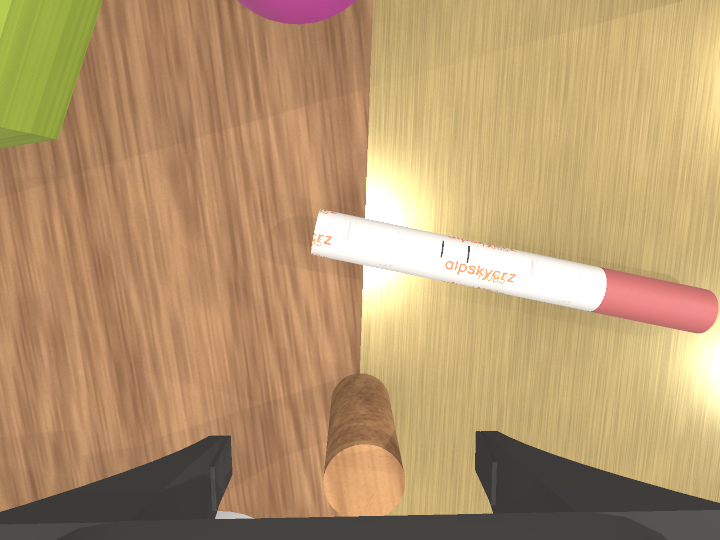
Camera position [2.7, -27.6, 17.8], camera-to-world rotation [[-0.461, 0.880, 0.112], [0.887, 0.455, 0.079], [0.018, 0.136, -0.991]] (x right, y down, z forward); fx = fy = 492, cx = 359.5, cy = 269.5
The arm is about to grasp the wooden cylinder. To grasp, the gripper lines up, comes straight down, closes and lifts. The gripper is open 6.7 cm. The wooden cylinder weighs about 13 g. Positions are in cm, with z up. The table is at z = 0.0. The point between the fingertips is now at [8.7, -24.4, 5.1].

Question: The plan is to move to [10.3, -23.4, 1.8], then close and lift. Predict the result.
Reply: It's held firmly, and lifts cleanly.

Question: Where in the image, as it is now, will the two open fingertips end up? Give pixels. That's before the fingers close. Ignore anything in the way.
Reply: [260, 457] and [453, 453]
